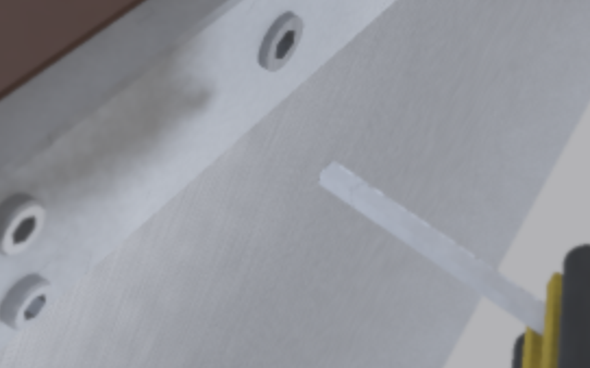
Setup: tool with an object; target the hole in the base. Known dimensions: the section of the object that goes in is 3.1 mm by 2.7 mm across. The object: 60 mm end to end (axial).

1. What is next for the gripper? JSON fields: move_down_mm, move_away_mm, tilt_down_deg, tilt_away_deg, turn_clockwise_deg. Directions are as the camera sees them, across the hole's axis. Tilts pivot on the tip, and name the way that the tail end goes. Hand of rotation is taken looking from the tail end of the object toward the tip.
{"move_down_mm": -9.3, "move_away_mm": 4.0, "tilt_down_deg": -2, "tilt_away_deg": 2, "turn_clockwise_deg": -11}
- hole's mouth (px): [285, 44]
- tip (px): [326, 172]
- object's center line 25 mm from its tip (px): [523, 305]
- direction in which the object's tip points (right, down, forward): [-0.82, -0.56, 0.15]
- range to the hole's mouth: 12.0 cm
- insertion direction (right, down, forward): [-0.85, -0.52, 0.12]
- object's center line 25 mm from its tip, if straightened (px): [530, 297]
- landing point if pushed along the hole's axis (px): [228, 111]
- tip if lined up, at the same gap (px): [380, 102]
